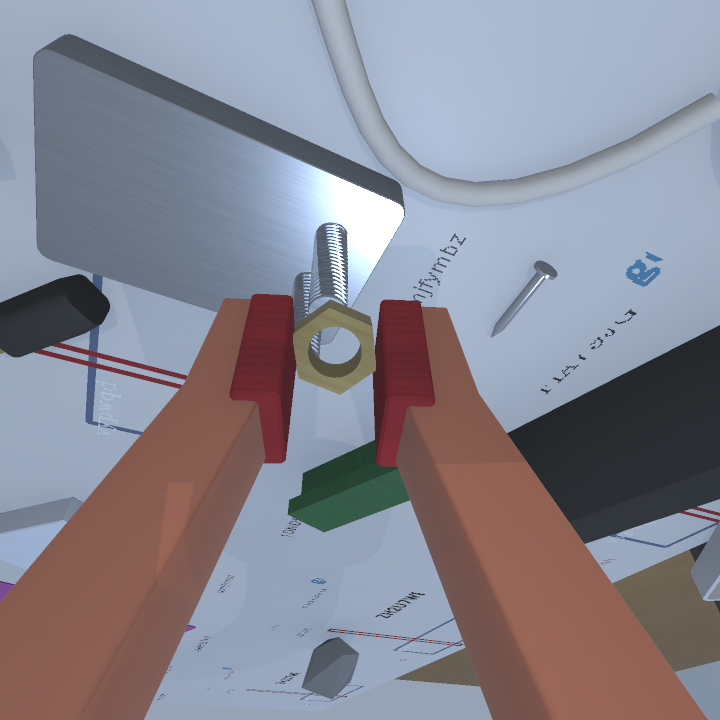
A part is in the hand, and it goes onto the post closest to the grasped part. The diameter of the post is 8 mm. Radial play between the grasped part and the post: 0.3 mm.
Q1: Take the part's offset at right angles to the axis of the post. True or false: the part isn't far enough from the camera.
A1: True

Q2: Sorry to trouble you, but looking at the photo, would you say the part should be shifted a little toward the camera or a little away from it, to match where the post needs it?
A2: away

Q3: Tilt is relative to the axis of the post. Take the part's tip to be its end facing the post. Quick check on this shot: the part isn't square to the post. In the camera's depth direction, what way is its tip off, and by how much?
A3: Away from the camera, 28°

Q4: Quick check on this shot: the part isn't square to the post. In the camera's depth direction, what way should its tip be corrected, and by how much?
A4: Toward the camera, 28°

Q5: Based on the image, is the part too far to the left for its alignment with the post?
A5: No

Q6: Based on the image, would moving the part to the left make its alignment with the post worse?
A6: No

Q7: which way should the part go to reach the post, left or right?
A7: left
